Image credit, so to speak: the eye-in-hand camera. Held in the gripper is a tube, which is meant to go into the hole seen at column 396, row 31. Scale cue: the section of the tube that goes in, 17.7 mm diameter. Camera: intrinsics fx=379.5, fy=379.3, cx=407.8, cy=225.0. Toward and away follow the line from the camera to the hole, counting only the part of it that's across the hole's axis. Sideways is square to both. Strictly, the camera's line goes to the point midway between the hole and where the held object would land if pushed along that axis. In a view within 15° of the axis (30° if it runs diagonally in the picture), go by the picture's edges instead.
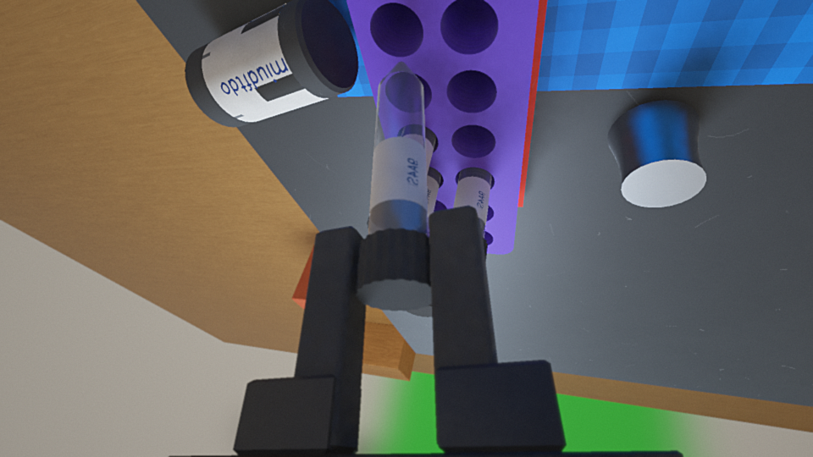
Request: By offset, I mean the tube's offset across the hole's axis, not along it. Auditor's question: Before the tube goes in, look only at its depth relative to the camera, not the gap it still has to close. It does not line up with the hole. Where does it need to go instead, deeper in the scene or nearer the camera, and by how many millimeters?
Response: Nearer the camera, 9.9 mm
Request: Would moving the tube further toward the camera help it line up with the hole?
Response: Yes
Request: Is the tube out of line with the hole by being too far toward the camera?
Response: No
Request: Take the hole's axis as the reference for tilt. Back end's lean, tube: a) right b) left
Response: a
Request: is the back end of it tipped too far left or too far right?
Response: right
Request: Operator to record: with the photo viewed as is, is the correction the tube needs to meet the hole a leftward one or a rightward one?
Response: Leftward
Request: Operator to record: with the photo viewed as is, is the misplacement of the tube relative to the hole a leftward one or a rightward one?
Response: Rightward
